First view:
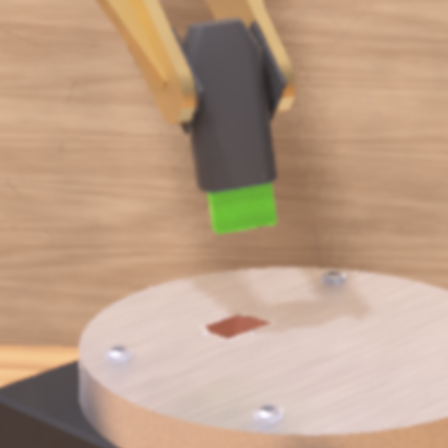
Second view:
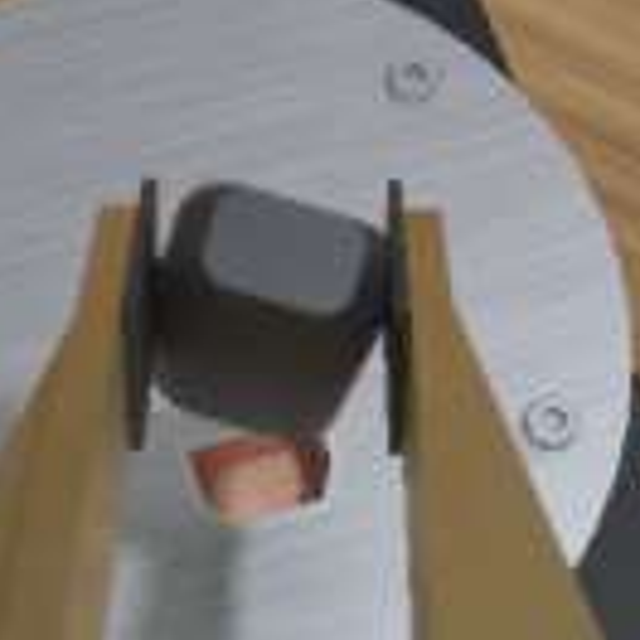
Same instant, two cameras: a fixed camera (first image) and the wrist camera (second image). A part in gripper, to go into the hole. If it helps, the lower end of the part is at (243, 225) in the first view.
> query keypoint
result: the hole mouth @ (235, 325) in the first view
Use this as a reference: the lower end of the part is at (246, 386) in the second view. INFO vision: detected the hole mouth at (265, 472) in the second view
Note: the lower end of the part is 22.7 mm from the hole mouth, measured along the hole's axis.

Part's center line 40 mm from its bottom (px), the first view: (217, 39)
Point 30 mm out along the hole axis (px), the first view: (236, 192)
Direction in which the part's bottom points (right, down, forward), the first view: [0.11, 0.97, 0.23]
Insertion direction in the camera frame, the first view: [-0.05, 0.95, 0.31]
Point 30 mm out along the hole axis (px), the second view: (259, 361)
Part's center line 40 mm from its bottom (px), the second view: (280, 264)
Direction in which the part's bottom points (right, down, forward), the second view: [-0.08, 0.32, 0.94]
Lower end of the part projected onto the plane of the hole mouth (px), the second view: (251, 467)
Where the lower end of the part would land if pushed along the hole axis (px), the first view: (241, 325)

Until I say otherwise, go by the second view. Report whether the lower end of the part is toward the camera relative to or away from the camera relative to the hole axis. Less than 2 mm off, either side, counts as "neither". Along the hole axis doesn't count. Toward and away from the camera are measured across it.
neither

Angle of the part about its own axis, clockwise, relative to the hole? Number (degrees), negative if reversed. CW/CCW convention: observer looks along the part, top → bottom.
+34

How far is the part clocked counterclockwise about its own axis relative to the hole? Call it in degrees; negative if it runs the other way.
-34

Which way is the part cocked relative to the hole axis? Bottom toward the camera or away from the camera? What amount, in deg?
Away, 9 degrees

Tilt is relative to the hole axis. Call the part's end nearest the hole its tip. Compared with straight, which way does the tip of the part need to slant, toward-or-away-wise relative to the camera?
Toward the camera

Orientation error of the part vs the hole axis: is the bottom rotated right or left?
Left

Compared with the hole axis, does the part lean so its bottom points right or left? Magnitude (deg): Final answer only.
Left, 4 degrees

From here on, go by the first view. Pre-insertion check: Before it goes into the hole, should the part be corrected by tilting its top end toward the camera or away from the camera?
Its top end should be tilted 5° toward the camera.
